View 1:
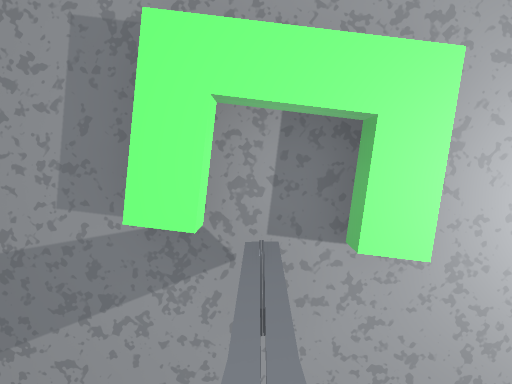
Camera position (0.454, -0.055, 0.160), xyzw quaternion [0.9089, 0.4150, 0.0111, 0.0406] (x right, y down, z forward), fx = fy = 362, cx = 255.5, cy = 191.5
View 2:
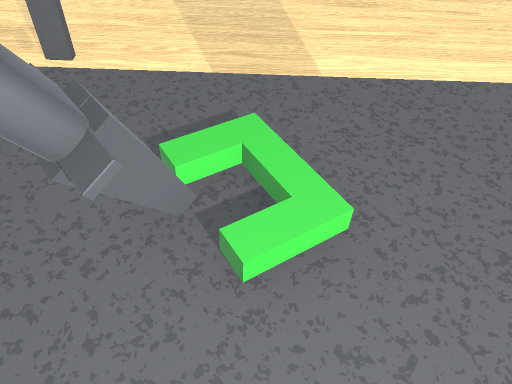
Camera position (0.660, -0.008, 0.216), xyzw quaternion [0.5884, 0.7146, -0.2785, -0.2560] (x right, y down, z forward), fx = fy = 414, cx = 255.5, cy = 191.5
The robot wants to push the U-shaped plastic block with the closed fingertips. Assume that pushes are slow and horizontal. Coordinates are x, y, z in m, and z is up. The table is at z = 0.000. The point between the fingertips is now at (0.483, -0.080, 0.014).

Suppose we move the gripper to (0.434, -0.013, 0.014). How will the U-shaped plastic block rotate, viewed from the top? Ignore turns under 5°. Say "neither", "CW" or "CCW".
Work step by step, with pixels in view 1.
The push goes from (262, 253) to (308, 50).
In view 1, it goes mostly up.
The center of mass is at (290, 120).
The push's line passes through the center of mass.
Pushing up, through the center of mass, slides it with almost no turn.
Answer: neither

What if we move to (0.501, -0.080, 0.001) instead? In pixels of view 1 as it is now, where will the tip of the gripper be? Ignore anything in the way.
(287, 275)

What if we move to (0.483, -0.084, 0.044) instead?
(252, 285)

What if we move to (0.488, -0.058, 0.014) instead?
(311, 228)
